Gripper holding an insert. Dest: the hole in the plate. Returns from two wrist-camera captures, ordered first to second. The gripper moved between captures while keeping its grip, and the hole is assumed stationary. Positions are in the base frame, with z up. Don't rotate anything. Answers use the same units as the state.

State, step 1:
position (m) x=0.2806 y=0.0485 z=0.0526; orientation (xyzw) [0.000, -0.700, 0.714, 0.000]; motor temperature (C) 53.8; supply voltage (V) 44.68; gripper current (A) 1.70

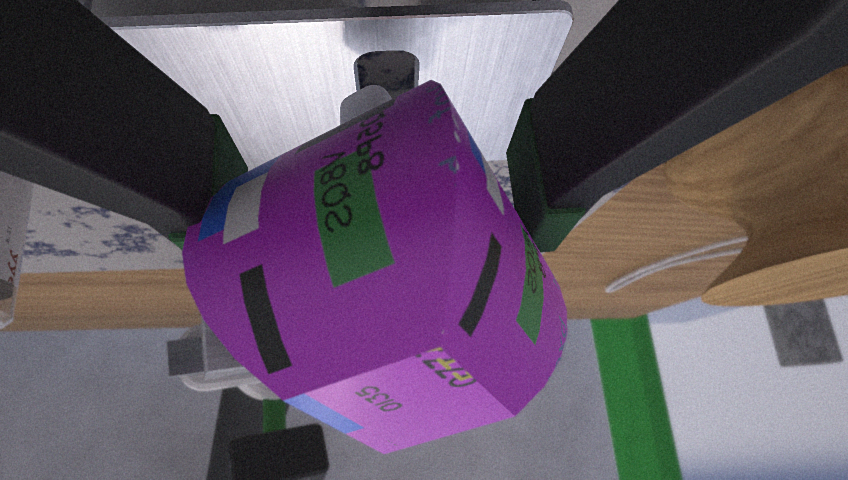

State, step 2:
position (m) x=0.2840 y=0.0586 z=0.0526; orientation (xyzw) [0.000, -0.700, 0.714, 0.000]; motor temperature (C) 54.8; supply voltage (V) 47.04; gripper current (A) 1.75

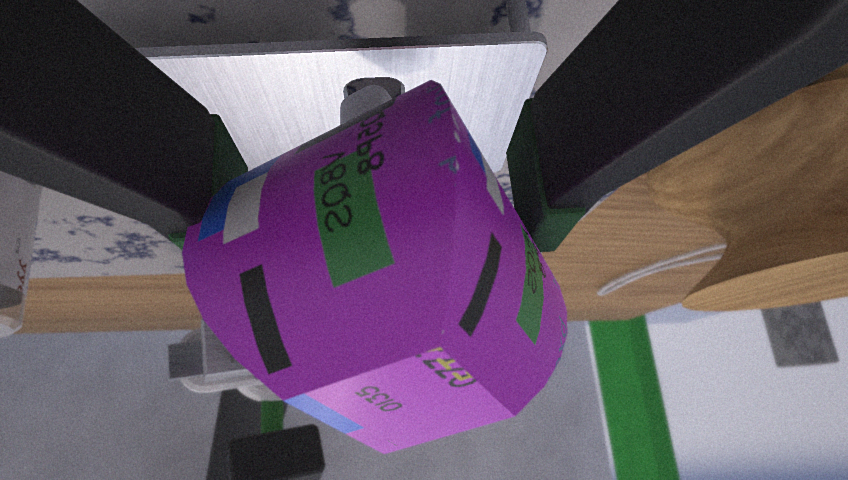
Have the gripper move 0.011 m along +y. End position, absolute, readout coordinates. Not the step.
x=0.2840 y=0.0696 z=0.0526
